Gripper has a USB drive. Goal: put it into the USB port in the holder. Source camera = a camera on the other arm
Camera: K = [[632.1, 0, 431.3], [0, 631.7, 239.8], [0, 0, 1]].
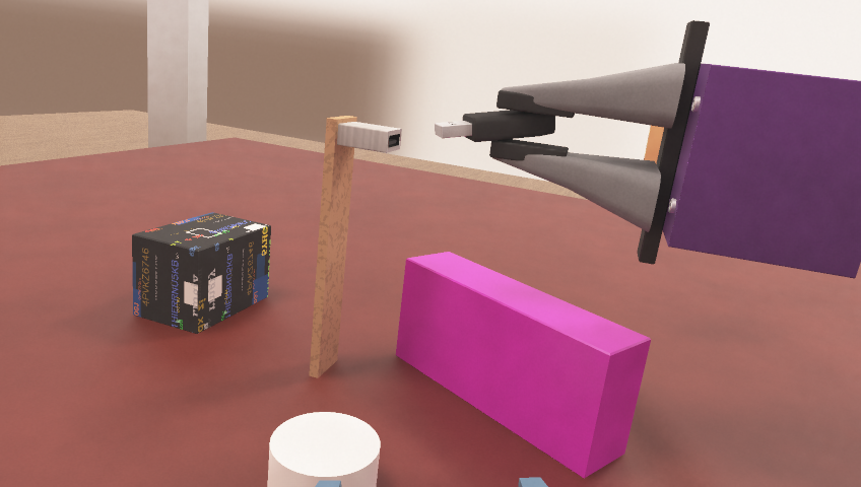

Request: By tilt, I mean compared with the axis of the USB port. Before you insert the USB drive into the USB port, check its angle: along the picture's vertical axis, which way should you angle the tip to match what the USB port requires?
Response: Up
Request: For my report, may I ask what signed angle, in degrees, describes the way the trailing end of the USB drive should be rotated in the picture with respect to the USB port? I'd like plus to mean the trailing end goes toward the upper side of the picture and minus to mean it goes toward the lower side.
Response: -14°
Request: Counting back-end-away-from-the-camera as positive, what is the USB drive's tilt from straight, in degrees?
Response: 29 degrees
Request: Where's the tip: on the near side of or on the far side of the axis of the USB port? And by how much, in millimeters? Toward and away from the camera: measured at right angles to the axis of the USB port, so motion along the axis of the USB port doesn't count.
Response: Near side, 13.1 mm
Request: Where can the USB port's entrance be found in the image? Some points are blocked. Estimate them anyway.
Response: (394, 140)
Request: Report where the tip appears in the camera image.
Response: (437, 130)
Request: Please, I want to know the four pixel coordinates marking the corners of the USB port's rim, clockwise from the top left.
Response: (389, 135), (400, 133), (398, 145), (387, 147)
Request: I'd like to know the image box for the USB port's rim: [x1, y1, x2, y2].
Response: [387, 133, 400, 147]
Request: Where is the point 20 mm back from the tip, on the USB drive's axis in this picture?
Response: (488, 126)
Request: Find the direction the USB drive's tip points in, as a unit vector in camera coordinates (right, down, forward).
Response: [-0.98, 0.12, -0.18]
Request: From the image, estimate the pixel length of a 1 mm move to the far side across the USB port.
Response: 0.8
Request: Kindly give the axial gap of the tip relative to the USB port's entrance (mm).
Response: 21.7 mm
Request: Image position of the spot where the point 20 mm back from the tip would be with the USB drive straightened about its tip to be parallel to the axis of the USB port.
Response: (489, 138)
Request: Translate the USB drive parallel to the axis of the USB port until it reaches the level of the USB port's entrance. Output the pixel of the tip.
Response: (384, 122)
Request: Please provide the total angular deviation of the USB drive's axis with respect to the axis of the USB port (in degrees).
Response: 32°
